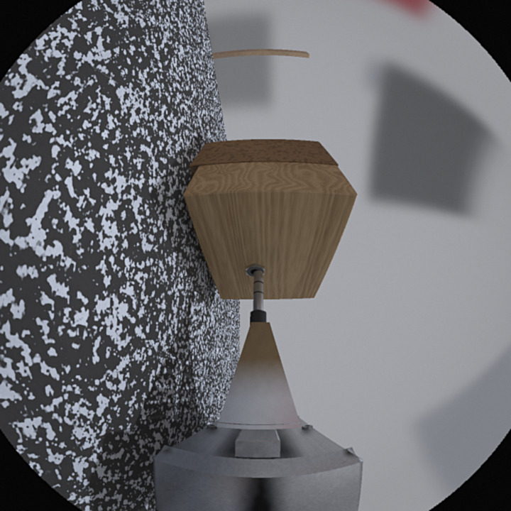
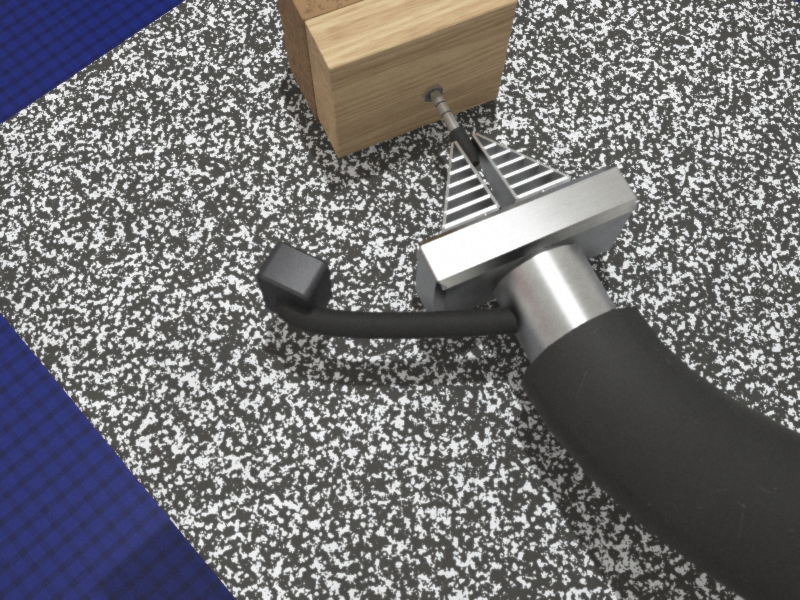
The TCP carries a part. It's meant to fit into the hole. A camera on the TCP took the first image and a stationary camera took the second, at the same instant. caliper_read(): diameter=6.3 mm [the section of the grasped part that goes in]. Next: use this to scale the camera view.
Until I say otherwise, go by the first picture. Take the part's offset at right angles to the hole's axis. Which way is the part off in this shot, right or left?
It's off to the right.
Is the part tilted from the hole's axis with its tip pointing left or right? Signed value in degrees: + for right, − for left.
0
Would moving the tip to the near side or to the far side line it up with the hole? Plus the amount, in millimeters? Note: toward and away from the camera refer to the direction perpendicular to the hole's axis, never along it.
0 mm
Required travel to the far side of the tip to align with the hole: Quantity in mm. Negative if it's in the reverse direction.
0
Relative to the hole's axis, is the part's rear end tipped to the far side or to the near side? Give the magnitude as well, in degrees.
0°
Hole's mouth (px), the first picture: (255, 271)
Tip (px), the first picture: (258, 272)
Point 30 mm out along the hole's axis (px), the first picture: (254, 312)
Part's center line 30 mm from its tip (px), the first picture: (258, 313)
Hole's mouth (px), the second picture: (433, 94)
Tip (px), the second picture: (433, 92)
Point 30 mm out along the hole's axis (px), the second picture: (456, 134)
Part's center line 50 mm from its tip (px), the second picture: (471, 159)
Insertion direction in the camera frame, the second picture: [-0.42, -0.84, 0.34]
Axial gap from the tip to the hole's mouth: 0 mm
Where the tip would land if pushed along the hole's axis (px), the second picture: (433, 92)
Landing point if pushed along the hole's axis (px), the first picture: (258, 271)
